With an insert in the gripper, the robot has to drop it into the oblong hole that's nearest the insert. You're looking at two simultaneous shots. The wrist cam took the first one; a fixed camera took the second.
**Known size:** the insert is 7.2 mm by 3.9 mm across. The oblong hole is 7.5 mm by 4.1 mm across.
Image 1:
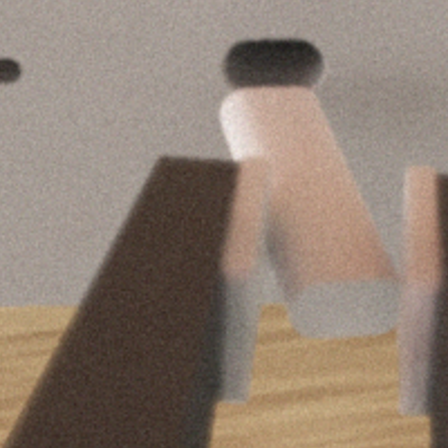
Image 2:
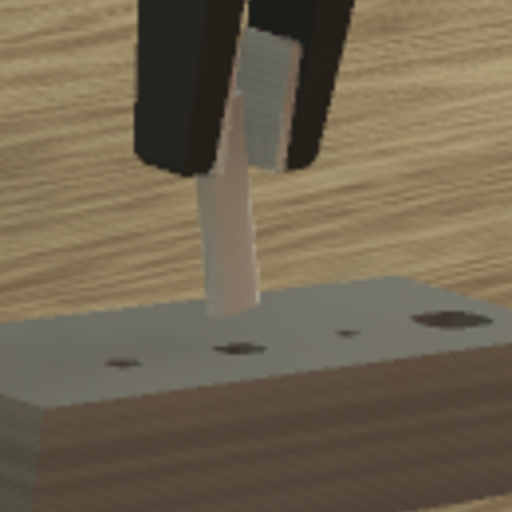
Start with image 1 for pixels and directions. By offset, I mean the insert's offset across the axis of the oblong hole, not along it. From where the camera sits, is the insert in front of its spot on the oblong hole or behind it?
behind

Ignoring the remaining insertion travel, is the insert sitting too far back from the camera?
Yes.

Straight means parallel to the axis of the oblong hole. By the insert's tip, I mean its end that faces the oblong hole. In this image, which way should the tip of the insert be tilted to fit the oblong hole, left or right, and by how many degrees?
Right, 14 degrees

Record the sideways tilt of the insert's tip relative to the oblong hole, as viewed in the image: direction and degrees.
Left, 14°

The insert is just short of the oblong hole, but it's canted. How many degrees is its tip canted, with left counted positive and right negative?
+14°

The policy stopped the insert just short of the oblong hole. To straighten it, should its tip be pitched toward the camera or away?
Its tip should be pitched away from the camera.

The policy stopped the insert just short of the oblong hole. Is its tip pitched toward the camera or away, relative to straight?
Its tip is pitched toward the camera.

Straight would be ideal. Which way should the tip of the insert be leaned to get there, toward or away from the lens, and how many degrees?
Away from the lens, 2°

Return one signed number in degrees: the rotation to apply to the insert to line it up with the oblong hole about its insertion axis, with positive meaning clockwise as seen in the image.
-5

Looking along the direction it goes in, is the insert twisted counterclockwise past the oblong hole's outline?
No.
